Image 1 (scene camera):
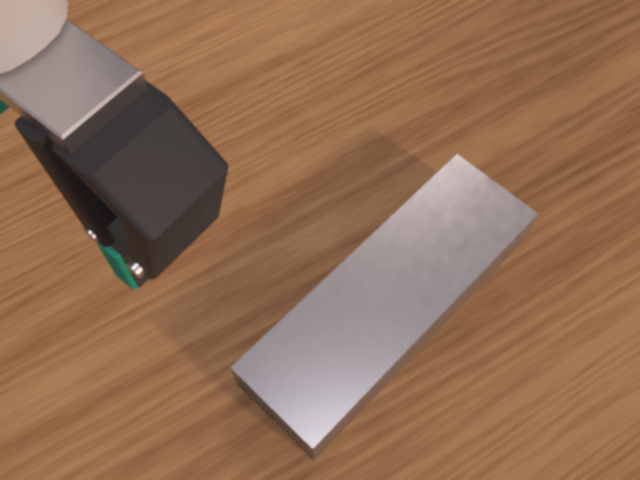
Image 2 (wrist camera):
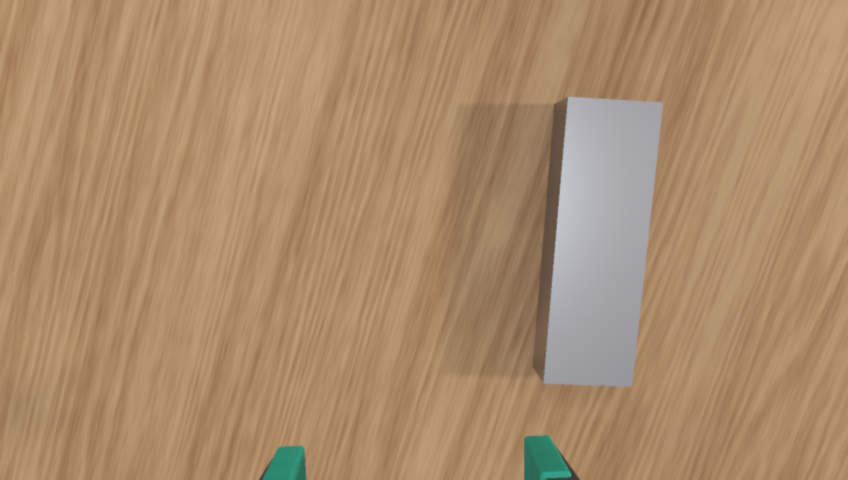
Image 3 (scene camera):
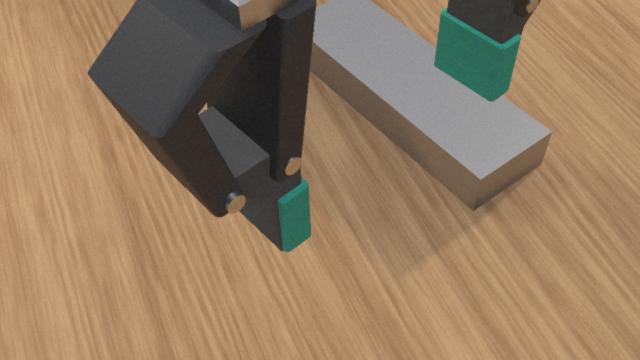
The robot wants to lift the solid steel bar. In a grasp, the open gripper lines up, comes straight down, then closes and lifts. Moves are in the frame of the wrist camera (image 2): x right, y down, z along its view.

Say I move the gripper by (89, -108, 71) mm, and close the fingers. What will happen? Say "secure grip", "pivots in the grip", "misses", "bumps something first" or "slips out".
pivots in the grip
